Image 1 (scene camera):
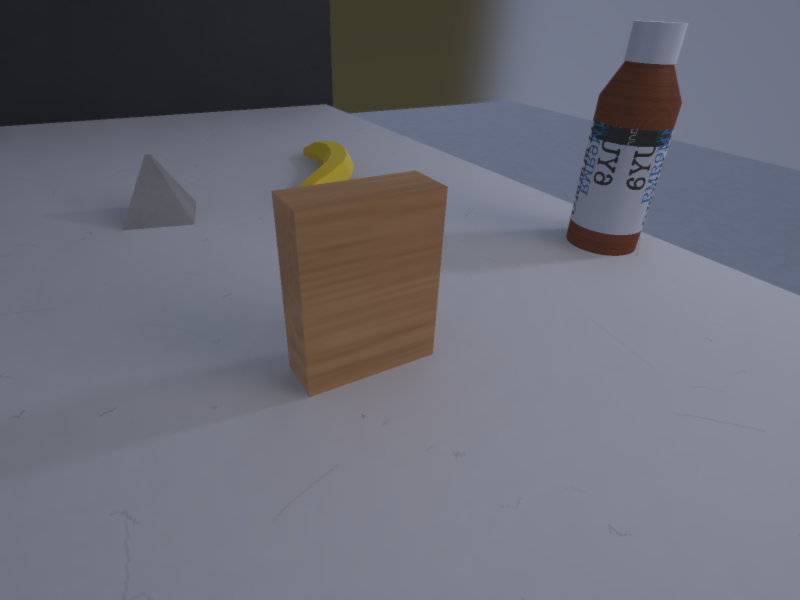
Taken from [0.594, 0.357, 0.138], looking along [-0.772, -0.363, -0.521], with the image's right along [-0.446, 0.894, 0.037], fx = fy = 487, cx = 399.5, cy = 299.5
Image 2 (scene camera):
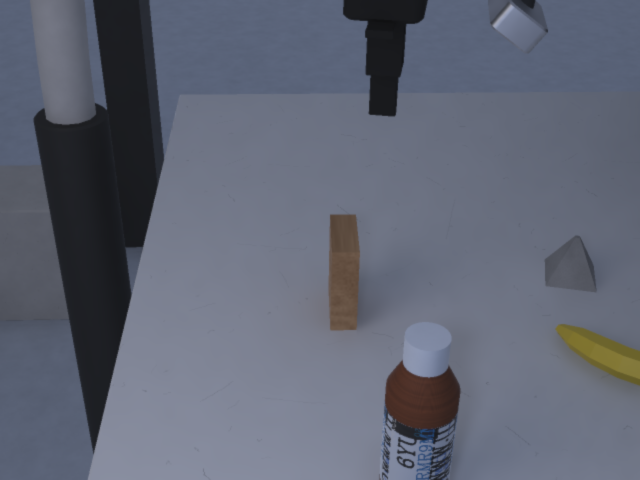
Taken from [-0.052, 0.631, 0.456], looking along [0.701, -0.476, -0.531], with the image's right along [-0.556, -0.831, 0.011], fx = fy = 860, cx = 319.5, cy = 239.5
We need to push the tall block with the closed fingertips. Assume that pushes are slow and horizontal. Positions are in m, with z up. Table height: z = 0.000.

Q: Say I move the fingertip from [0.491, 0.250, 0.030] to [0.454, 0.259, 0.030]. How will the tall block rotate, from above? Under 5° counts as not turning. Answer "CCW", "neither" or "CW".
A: CW
